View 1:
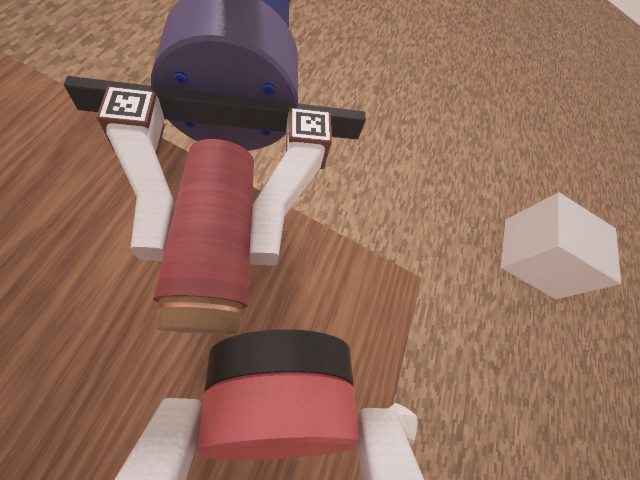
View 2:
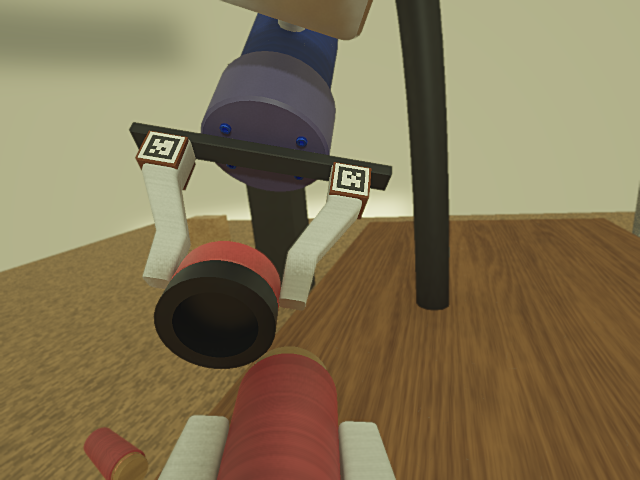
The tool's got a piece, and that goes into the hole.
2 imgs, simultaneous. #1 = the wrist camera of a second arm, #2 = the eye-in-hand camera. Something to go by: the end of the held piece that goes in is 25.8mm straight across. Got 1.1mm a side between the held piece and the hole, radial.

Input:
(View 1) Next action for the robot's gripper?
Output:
Swing the piece's tail end 16.9 degrees to the far side, pivoting on its tip. Move the piece 25 mm right and 12 mm to the near side. Then slide it straight in.
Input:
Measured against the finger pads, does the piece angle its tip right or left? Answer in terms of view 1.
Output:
left
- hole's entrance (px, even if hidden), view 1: (281, 355)
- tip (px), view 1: (198, 331)
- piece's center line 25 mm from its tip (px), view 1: (208, 255)
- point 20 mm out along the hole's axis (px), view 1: (281, 292)
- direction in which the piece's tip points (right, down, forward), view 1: [-0.03, 0.94, -0.33]
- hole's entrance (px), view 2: (215, 326)
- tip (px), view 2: (289, 381)
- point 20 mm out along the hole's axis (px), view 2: (199, 375)
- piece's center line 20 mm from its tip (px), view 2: (285, 425)
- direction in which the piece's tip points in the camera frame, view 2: [-0.03, -0.19, 0.98]
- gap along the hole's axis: 11 mm
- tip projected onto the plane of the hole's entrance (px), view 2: (290, 354)
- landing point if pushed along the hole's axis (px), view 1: (192, 367)
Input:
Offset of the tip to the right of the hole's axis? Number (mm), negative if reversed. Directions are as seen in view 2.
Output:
+27
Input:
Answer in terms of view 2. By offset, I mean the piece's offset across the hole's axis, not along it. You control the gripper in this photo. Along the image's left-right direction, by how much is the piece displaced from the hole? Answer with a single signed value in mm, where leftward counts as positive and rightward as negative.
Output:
-27 mm
